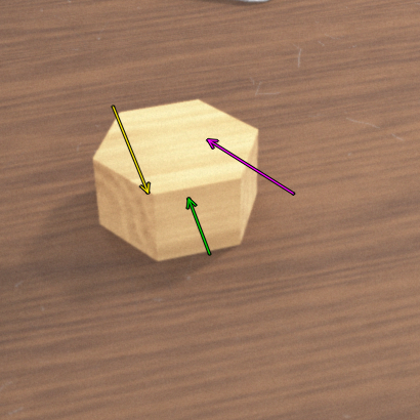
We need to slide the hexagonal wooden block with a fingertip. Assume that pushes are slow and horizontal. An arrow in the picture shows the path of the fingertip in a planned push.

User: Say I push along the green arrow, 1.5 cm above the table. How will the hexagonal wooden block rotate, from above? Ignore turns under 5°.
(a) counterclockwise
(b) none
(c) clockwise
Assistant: b

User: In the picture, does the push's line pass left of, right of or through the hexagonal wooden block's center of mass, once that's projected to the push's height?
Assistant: Through it

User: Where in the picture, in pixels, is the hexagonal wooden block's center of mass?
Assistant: (178, 177)

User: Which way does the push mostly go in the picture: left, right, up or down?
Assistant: up
